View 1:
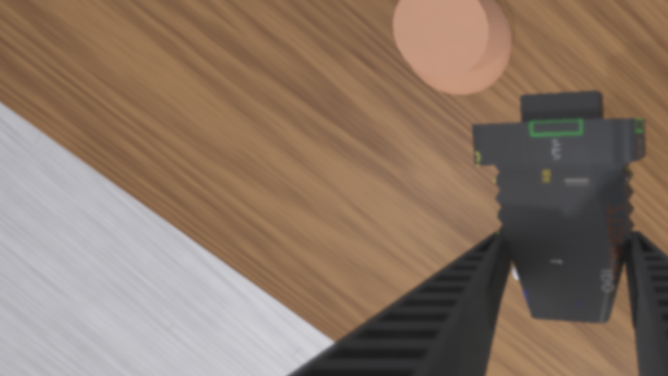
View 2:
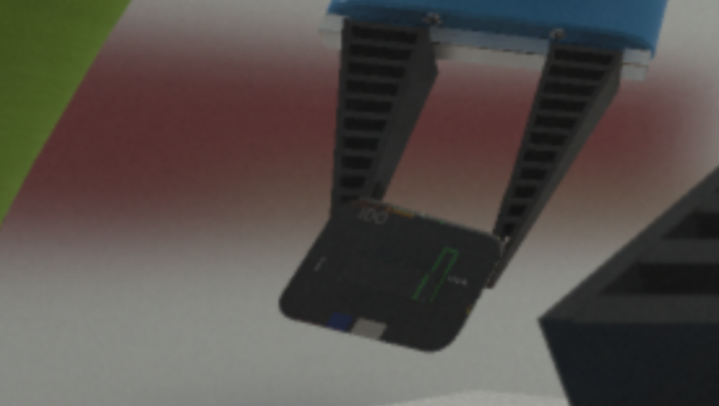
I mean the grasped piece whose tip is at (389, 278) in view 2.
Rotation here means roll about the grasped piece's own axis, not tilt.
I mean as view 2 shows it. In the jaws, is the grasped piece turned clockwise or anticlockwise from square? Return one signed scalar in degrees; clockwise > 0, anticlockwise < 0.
14
